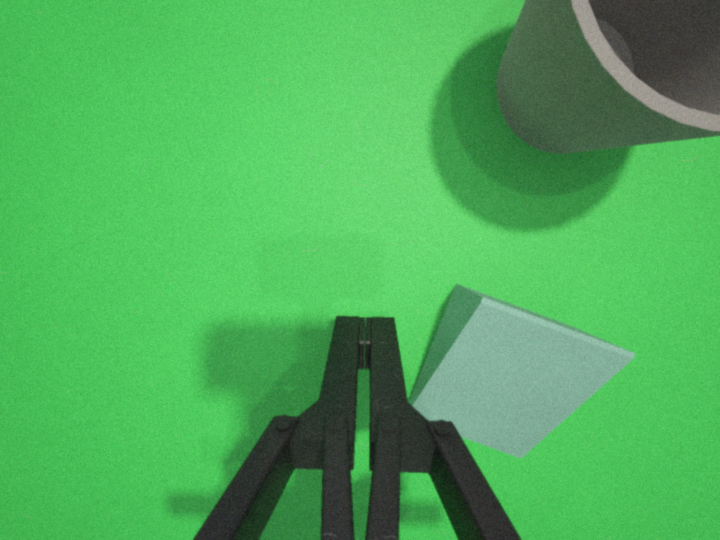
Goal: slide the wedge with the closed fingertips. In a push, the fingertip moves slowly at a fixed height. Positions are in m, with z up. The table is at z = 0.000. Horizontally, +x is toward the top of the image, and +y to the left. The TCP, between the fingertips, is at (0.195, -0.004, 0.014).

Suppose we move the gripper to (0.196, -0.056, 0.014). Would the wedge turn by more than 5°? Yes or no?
Yes

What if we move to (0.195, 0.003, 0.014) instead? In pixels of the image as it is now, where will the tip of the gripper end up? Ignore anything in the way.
(348, 329)

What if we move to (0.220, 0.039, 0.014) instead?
(260, 270)

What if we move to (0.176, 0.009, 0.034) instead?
(330, 394)

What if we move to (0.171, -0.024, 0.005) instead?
(409, 378)

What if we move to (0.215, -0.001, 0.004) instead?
(358, 279)
